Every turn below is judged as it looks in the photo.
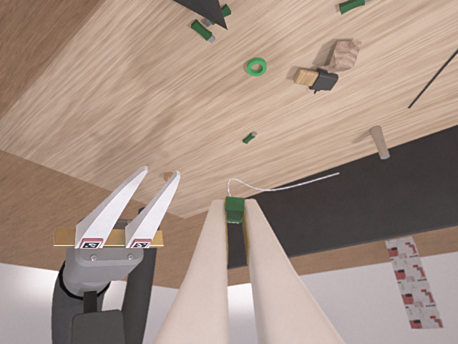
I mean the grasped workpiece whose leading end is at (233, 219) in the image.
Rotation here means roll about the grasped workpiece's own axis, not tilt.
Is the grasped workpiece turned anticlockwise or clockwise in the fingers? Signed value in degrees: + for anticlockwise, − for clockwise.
-5.9
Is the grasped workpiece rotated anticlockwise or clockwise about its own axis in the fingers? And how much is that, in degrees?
5.9° clockwise
